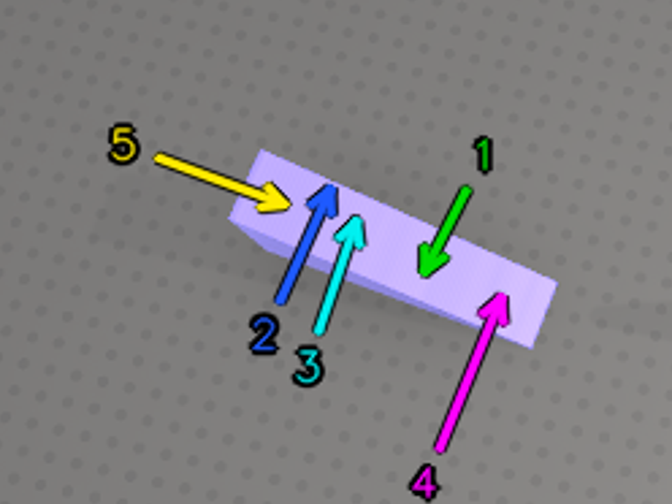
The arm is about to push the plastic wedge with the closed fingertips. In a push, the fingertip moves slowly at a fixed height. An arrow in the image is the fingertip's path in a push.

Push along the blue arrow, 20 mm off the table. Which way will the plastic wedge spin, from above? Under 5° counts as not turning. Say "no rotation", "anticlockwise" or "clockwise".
clockwise
